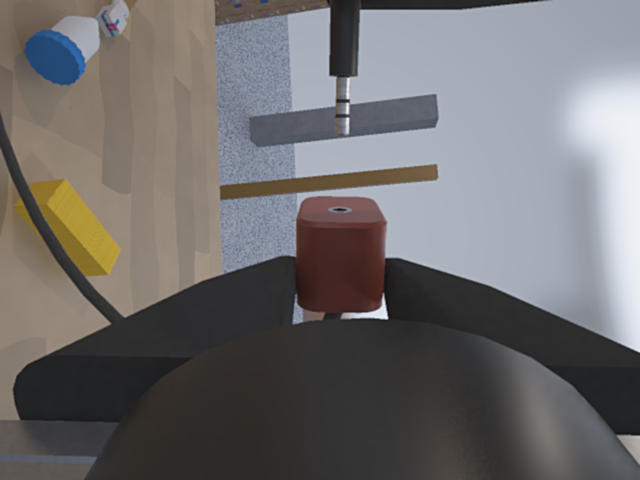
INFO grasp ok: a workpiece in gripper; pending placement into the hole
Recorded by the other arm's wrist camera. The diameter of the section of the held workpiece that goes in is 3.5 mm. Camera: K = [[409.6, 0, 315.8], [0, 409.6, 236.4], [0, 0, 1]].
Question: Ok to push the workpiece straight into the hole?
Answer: Yes. It's lined up and straight, so slide it straight in.
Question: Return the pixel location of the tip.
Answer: (341, 135)
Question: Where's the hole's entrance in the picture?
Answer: (339, 209)
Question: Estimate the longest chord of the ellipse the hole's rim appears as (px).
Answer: 15
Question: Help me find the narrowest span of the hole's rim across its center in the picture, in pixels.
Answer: 3
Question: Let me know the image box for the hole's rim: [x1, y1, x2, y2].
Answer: [332, 208, 347, 211]
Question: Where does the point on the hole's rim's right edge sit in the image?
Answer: (347, 210)
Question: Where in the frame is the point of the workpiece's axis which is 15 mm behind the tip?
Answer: (343, 71)
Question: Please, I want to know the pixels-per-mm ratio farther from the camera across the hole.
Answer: 0.8
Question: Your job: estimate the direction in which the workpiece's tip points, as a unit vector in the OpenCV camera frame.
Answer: [-0.01, 0.96, 0.29]
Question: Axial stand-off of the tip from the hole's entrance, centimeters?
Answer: 1.93 cm
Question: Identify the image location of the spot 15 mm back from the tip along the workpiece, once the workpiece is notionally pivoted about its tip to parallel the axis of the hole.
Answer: (343, 71)
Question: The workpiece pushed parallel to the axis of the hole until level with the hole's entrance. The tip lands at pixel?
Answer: (339, 209)
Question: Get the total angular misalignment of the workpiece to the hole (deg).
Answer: 0
